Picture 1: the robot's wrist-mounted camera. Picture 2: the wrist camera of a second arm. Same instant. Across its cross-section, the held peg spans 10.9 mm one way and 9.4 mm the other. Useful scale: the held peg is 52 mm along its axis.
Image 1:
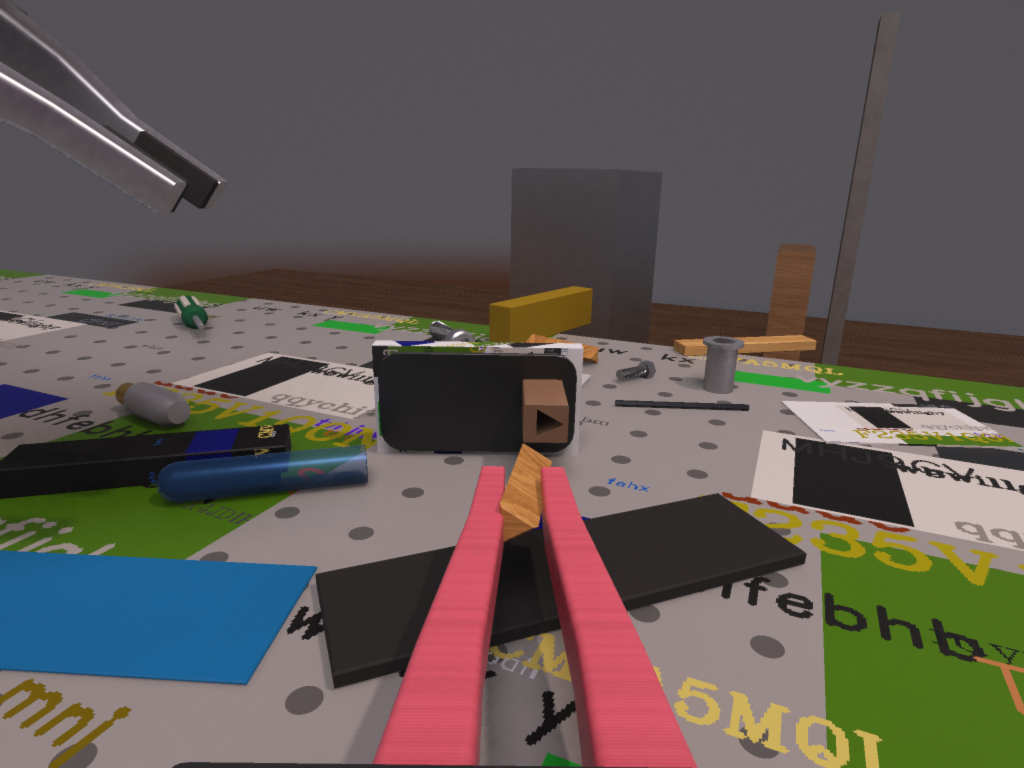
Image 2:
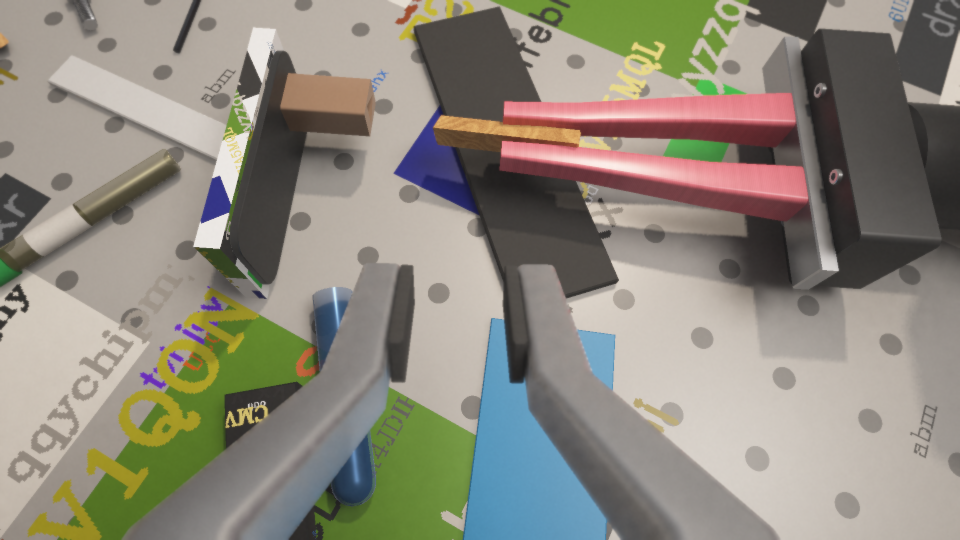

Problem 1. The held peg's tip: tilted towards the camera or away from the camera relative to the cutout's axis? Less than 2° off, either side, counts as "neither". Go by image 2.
Away
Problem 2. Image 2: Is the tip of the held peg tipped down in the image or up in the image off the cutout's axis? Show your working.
Tip at [436, 129]
50 mm back along its center line: [572, 144]
If it were straight, that would be at [571, 139]
The difference has a component of 4.9 px down in the image
At about 2.84 px/mm, that's 4.9 / 2.84 = 1.7 mm
Its rear end leans asin(1.7 / 50) = 2° that way, so its tip points up in the image
=> Up
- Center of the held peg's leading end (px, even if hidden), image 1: [532, 459]
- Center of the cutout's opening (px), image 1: [545, 424]
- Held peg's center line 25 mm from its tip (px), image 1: [524, 486]
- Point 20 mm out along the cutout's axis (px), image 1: [548, 446]
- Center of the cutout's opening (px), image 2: [370, 108]
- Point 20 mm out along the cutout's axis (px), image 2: [424, 112]
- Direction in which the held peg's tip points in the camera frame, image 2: [-0.97, -0.15, 0.17]
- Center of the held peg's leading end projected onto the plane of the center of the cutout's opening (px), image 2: [369, 124]
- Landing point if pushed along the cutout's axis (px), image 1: [530, 430]
